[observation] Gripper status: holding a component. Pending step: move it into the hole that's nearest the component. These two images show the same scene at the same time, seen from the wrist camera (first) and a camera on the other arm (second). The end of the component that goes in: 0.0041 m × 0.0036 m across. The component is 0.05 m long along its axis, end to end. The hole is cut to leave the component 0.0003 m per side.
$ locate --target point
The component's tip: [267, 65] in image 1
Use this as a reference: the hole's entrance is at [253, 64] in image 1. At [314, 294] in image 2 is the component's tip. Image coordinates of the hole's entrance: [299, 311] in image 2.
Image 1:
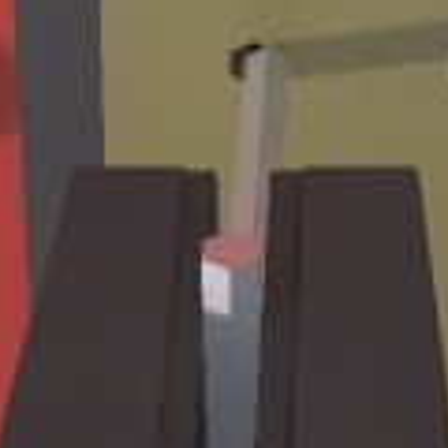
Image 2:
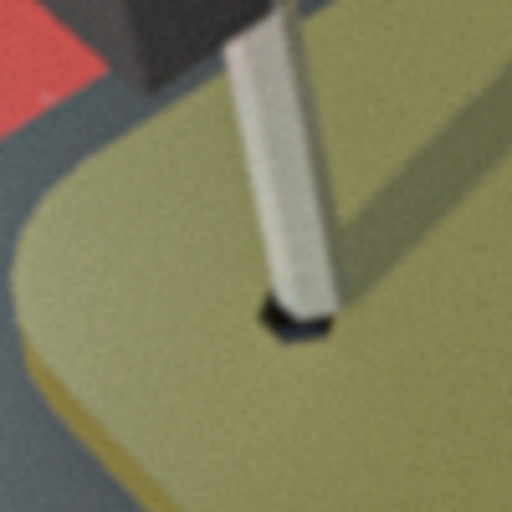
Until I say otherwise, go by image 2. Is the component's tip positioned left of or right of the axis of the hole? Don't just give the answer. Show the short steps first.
Tip at [314, 294], hole at [299, 311]
Gap along the axis ≈ 0.4 mm
Pushed straight in, it lands at [314, 298]
Its miss has a component of 16.6 px right
Scale that way ≈ 18.34 px/mm
Offset = 16.6 / 18.34 = 0.9 mm
So: Right
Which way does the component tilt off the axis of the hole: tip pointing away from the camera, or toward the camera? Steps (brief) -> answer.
If it were straight, the component would be seen about 36° from end-on
It's seen about 42° from end-on
Its rear end leans 42 - 36 = 6° away from the camera, so its tip points toward the camera
So: Toward
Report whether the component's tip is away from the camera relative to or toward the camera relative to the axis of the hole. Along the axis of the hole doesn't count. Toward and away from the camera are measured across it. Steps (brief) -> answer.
Image 2: tip at [314, 294], hole at [299, 311]
Image 1: tip at [267, 65], hole at [253, 64]
Let g be the gap along the axis, d the offset away from image 2's camera, and s the offset to the right in image 2
s ≈ 0.9 mm
In image 2 it looks 0.9 mm out along the axis: 0.58 g + 0.81 d = 0.9
In image 1 it looks 0.1 mm out along the axis: 0.64 g - 0.65 d + 0.41 s = 0.1
Solving: g = 0.4 mm, d = 0.8 mm
So: Away
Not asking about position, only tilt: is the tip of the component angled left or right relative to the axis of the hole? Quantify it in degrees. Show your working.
Tip at [314, 294]
20 mm back along its center line: [263, 39]
If it were straight, that would be at [296, 65]
The difference has a component of 30.5 px left
At about 19.56 px/mm, that's 30.5 / 19.56 = 1.6 mm
Its rear end leans asin(1.6 / 20) = 5° that way, so its tip points right
So: Right, 5°
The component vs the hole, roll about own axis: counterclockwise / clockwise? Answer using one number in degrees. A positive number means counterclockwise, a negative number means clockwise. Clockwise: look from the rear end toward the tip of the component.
2
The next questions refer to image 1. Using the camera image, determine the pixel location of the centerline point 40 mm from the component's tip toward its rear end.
[242, 383]
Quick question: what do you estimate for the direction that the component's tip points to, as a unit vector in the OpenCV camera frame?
[0.01, -0.38, 0.92]
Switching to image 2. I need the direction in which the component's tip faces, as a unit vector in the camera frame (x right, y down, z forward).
[0.10, 0.70, 0.71]
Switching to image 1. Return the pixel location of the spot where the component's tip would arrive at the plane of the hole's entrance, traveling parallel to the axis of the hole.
[268, 63]
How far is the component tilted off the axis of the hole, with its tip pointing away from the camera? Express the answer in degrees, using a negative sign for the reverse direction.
7
